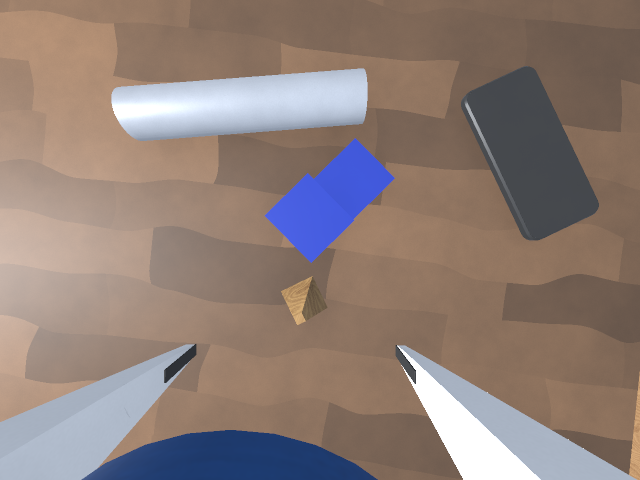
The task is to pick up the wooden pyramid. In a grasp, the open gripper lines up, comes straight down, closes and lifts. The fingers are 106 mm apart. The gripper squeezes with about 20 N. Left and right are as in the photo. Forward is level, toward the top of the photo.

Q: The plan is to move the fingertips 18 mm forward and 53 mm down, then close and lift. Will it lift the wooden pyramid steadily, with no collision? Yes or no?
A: No

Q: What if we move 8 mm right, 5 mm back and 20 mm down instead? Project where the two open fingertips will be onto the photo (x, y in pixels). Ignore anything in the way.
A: (226, 341) and (396, 342)

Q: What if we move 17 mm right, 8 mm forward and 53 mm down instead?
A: (256, 305) and (393, 306)
